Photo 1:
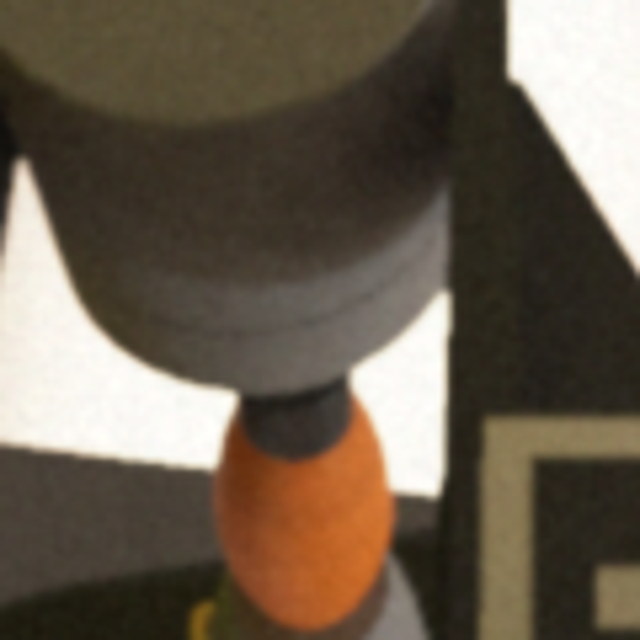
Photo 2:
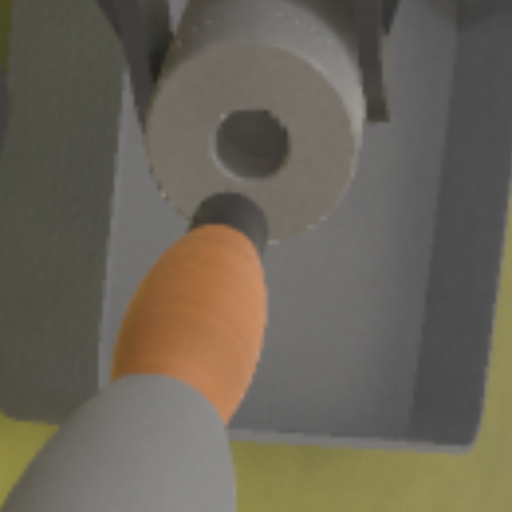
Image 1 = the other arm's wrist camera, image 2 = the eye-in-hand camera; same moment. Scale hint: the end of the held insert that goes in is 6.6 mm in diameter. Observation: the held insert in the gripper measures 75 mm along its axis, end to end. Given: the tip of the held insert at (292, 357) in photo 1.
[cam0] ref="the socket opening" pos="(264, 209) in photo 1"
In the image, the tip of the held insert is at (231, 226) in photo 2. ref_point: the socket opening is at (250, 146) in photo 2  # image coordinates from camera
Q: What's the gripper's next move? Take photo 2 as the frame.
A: Swing the held insert's rear end 3° to the right, pivoting on its tip. Then push it straight in.
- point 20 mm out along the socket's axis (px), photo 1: (297, 388)
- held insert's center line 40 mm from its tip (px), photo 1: (312, 621)
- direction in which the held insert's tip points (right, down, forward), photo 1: [0.05, -0.57, -0.82]
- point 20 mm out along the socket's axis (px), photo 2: (225, 245)
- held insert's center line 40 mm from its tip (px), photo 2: (136, 491)
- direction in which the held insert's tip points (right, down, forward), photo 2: [0.14, -0.64, 0.75]
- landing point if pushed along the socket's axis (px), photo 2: (250, 146)
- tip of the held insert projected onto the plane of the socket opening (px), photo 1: (264, 207)
